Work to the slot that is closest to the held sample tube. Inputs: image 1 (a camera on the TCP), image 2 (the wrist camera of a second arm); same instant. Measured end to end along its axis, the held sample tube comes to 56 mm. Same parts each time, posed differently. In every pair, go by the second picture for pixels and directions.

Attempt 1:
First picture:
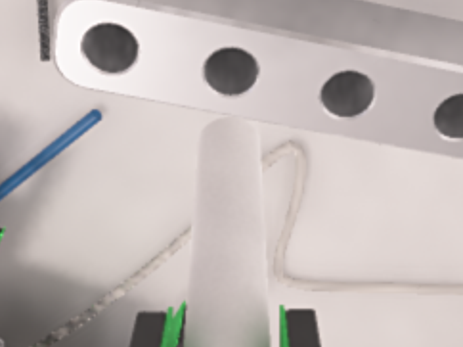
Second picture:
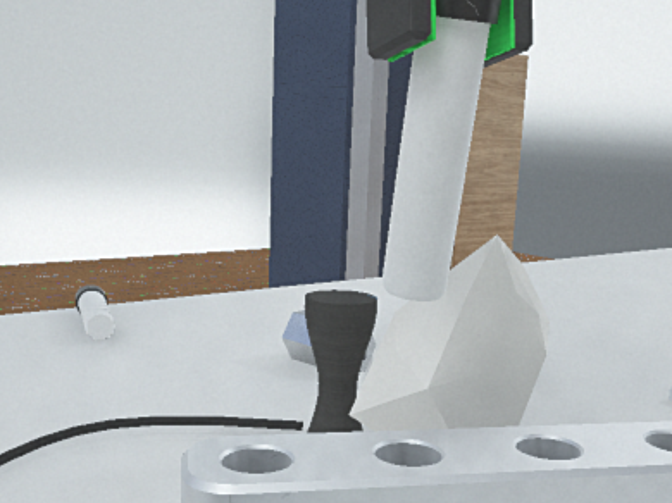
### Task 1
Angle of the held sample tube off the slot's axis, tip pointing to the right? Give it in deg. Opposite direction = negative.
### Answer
-4.9
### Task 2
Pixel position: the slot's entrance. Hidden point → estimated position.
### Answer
[408, 452]
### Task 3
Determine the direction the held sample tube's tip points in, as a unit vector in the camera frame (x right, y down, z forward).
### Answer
[-0.13, 0.93, 0.35]
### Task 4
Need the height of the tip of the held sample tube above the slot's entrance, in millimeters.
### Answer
30.6

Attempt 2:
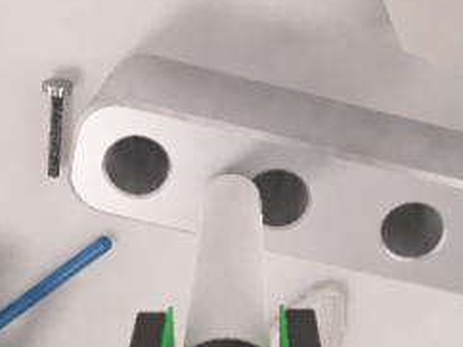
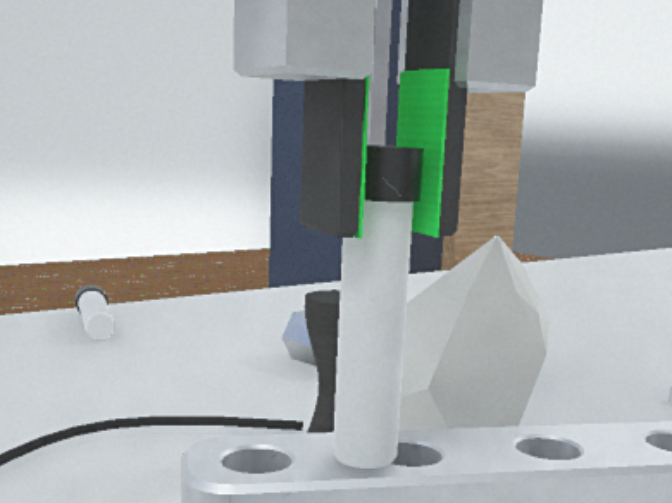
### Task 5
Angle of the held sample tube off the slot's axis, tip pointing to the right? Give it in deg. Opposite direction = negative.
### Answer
-0.3
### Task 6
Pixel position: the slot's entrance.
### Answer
[408, 452]
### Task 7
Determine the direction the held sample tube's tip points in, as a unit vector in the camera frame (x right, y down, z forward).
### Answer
[-0.05, 0.97, 0.22]
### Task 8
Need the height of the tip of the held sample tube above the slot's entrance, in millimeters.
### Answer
0.2

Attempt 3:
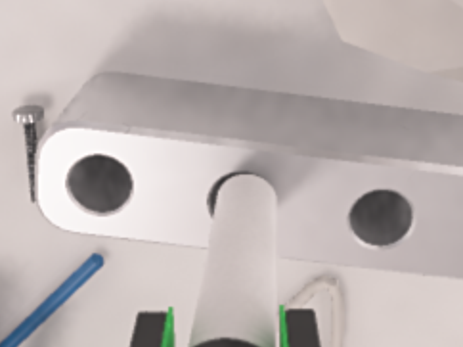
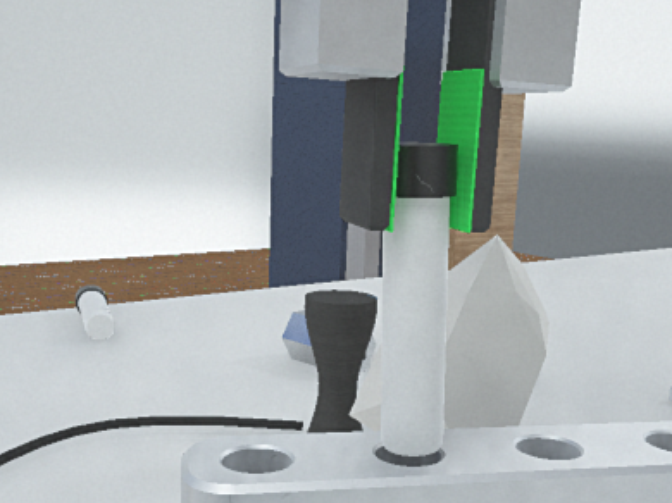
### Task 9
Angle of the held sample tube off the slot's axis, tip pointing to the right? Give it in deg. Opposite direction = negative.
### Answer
2.4
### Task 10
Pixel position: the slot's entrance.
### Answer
[408, 452]
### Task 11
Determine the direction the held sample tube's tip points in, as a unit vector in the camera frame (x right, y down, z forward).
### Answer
[-0.01, 0.97, 0.24]
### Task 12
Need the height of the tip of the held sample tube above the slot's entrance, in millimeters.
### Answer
0.8

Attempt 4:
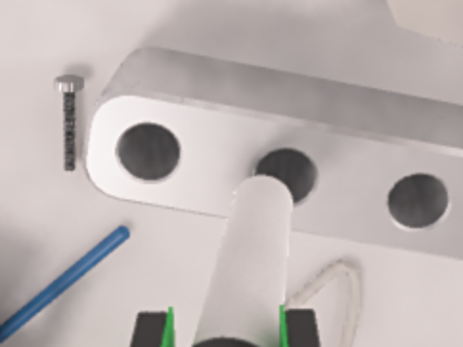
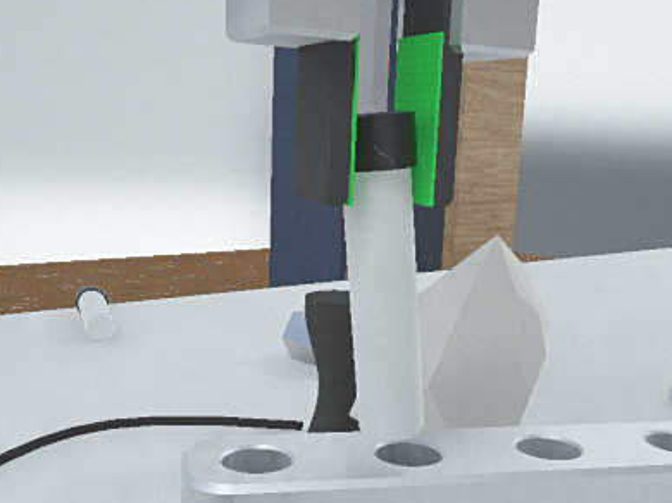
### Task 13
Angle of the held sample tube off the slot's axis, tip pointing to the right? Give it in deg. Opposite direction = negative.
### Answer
6.3
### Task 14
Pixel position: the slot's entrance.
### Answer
[408, 452]
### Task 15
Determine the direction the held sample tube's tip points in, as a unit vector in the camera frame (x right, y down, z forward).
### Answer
[0.06, 0.96, 0.27]
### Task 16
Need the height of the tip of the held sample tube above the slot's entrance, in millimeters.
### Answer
5.8

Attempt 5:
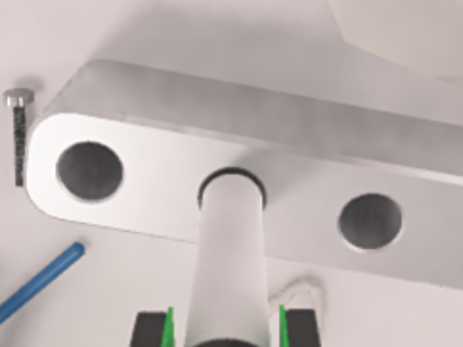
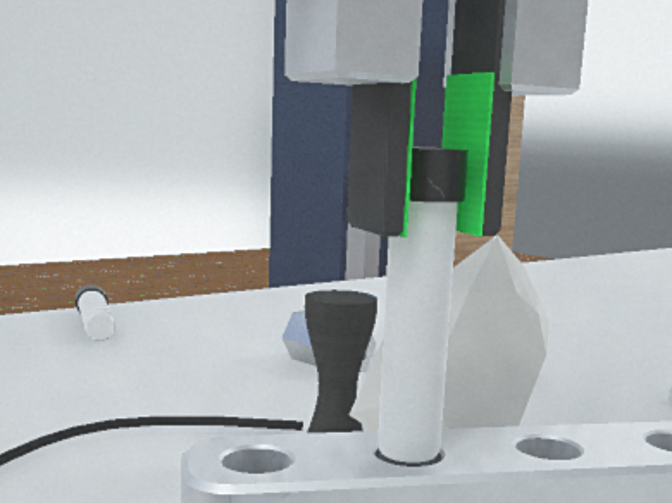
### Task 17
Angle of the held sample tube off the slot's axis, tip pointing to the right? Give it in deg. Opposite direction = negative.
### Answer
0.0
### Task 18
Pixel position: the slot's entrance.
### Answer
[408, 452]
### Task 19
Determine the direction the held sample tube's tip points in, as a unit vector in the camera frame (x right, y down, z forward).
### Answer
[-0.05, 0.97, 0.22]
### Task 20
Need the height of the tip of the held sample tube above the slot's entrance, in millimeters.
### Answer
0.2
